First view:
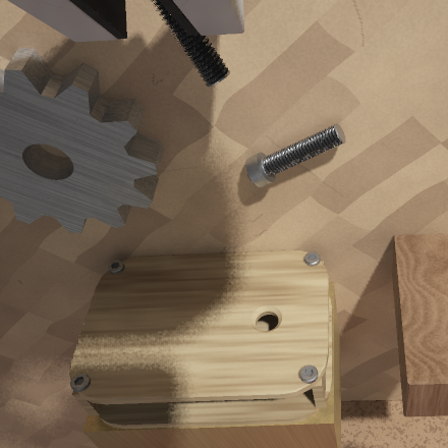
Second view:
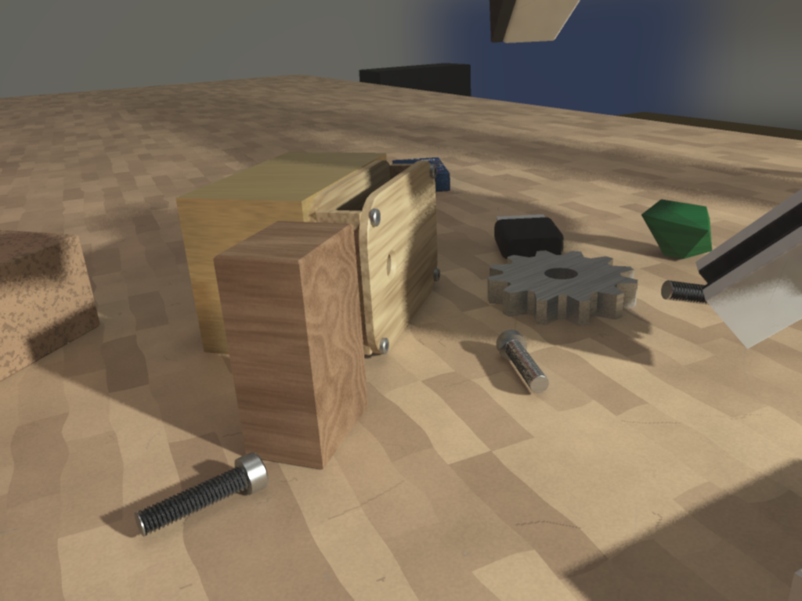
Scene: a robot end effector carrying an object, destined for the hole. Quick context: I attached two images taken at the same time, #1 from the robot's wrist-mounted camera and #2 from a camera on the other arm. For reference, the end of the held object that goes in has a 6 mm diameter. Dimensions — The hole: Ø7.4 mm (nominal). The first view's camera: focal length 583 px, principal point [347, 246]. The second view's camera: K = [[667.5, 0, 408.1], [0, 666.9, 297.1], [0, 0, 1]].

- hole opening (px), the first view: [266, 318]
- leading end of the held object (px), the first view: [218, 79]
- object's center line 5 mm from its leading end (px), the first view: [204, 57]
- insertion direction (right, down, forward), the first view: [0.05, 0.65, 0.76]
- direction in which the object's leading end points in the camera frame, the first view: [0.46, 0.72, 0.51]
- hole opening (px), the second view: [391, 265]
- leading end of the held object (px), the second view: [666, 289]
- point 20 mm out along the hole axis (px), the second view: [449, 268]
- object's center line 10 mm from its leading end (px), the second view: [696, 293]
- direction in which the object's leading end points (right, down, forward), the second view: [-0.97, -0.11, -0.20]
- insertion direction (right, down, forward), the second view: [-0.96, -0.07, 0.29]
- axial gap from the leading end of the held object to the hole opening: 86 mm
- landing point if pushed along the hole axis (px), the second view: [388, 273]
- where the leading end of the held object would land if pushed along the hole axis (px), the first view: [276, 313]
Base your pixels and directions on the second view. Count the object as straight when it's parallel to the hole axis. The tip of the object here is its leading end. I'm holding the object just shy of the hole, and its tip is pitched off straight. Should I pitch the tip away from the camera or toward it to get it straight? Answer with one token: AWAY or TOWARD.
AWAY
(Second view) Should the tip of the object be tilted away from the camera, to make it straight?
Yes
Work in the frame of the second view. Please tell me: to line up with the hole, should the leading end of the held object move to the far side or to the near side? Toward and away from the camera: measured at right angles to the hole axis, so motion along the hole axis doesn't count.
far side
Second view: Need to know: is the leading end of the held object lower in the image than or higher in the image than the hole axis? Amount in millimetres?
3 mm lower
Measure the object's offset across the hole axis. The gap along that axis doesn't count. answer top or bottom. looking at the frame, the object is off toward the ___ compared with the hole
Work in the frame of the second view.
bottom
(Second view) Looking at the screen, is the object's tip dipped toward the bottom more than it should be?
No
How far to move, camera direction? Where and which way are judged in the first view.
1 mm toward the camera.
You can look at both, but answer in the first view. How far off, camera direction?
1 mm too far from the camera.
